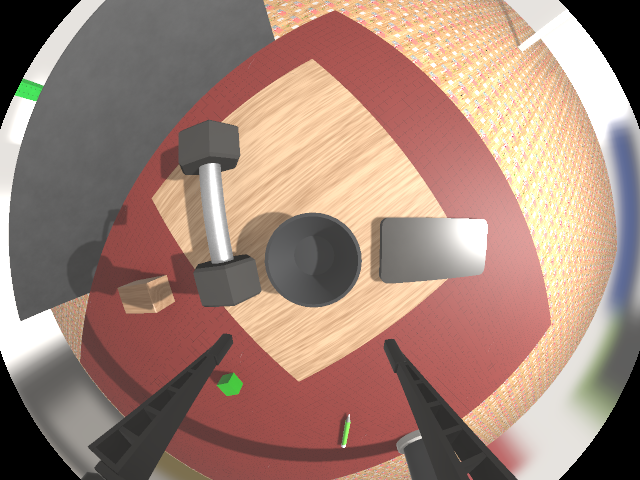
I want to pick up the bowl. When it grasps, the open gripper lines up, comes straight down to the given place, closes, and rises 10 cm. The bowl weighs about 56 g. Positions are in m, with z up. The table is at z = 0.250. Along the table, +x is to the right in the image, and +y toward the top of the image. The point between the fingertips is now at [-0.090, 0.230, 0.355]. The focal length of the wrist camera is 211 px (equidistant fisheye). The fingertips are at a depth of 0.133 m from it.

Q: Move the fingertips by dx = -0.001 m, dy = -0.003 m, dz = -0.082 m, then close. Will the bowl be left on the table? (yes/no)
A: yes

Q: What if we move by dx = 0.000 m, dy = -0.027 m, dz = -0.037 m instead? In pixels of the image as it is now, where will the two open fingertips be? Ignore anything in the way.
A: [251, 342] and [370, 346]

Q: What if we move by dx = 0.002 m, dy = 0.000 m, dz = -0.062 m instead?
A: [258, 306] and [369, 308]

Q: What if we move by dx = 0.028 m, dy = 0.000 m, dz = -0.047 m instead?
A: [281, 314] and [399, 313]

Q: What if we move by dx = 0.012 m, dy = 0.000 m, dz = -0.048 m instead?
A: [264, 313] and [382, 314]
